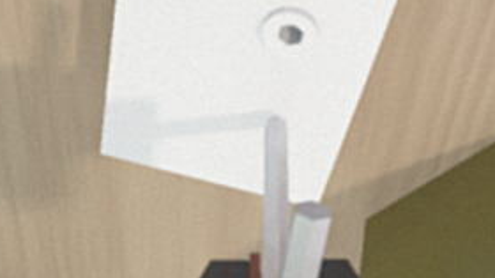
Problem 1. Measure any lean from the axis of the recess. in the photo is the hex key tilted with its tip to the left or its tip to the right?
left
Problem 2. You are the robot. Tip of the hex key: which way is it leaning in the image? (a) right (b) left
b
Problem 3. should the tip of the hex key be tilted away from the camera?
no
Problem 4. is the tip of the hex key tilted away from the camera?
yes
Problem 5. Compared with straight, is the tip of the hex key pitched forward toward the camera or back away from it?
The tip is pitched back away from the camera.
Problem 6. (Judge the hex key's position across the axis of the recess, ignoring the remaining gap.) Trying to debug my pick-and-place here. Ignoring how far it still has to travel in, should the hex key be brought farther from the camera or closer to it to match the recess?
Closer
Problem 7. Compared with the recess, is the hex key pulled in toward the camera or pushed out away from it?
Pushed out
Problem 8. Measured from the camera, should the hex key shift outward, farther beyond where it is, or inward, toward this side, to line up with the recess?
Inward
